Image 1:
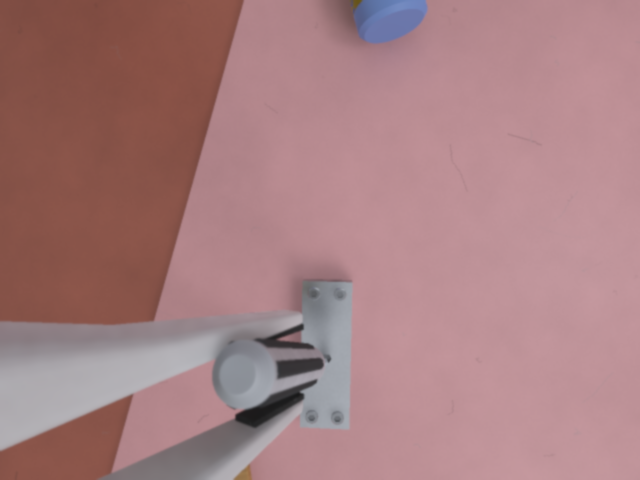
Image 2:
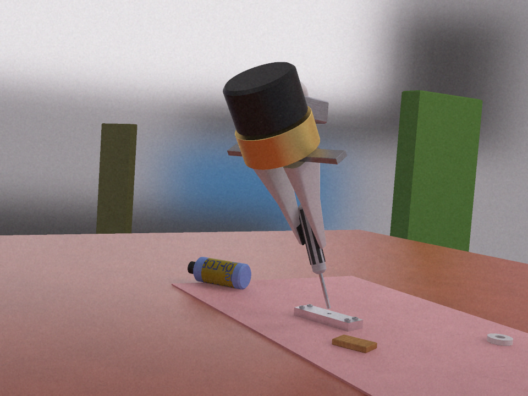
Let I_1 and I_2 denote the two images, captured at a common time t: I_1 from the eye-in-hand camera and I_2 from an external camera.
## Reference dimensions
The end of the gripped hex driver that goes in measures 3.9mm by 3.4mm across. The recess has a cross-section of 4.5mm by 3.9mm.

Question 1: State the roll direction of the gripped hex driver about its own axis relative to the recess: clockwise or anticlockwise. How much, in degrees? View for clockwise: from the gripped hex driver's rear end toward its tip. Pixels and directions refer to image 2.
Hard to tell from this view: somewhere between 9 degrees clockwise and 19 degrees anticlockwise. A closer look or another angle would help.
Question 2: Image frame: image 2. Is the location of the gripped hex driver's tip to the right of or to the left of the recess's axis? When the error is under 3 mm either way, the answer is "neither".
neither
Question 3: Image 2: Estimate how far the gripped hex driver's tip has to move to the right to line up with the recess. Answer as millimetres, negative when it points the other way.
0.6
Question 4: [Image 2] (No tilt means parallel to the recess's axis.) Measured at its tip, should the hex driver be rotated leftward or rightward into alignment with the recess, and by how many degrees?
Leftward, 18°
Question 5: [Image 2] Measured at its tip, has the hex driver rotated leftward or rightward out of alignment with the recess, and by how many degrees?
Rightward, 18°
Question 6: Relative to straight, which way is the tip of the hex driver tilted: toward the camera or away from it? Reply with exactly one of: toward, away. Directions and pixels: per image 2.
toward
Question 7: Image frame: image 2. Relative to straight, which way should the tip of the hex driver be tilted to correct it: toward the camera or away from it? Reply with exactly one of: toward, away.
away
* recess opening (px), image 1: x=326, y=358
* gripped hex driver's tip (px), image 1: x=323, y=362
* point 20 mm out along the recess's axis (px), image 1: x=324, y=374
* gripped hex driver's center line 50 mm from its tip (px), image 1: x=298, y=365
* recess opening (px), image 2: x=329, y=313
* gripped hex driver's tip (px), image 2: x=328, y=308
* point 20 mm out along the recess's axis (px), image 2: x=330, y=293
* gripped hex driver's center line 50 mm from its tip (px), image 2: x=316, y=258
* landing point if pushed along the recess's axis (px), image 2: x=328, y=313
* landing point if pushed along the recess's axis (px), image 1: x=324, y=358
